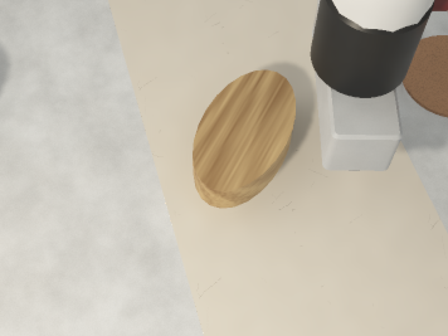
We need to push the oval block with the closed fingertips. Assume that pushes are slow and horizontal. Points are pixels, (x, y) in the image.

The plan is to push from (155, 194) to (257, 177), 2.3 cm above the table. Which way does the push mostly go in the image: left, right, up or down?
right

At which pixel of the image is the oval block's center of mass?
(244, 137)

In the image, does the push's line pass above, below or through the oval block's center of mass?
Below it

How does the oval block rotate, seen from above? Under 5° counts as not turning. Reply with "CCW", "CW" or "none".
CCW
